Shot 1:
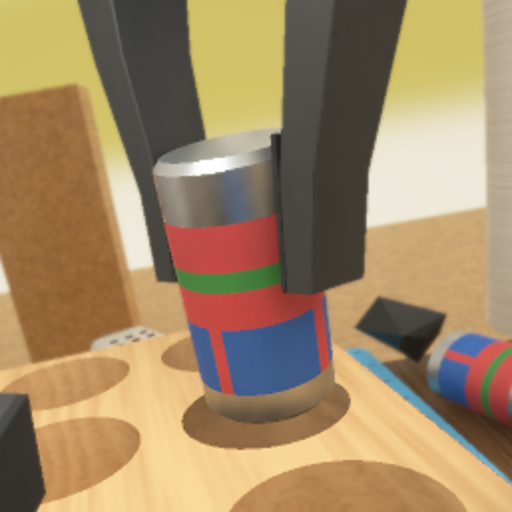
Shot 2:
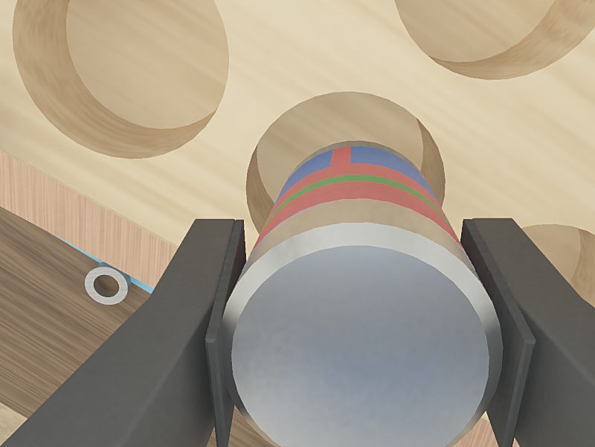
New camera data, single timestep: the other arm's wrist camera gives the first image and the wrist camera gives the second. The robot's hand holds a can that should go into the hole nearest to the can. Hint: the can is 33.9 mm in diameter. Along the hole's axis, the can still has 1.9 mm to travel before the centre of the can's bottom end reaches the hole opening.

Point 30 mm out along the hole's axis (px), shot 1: [247, 293]
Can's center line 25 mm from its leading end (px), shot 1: [255, 303]
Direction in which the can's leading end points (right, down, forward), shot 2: [0.09, -0.30, 0.95]
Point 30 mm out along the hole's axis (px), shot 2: [354, 251]
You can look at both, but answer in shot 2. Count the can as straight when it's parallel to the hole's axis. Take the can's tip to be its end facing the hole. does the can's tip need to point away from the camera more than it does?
no
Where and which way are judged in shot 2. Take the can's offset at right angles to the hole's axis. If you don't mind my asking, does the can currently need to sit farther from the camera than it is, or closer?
closer
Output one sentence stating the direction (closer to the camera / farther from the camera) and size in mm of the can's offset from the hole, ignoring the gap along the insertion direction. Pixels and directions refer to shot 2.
The can is 5.3 mm farther from the camera.
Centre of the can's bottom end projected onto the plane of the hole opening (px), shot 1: [271, 398]
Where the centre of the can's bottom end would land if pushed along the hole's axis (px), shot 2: [354, 213]
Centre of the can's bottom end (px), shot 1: [270, 391]
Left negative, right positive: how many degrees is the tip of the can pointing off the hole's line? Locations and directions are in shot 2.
3°
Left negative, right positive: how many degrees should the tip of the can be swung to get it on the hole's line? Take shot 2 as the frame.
-3°
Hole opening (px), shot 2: [345, 191]
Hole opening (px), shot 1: [264, 407]
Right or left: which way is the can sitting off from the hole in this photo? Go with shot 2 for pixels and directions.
right
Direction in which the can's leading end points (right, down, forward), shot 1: [0.19, 0.85, 0.50]
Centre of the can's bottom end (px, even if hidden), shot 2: [355, 216]
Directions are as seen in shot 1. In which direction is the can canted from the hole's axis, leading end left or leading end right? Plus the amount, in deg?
1° right
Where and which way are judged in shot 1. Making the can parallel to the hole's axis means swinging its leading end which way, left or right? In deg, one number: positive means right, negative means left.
-1
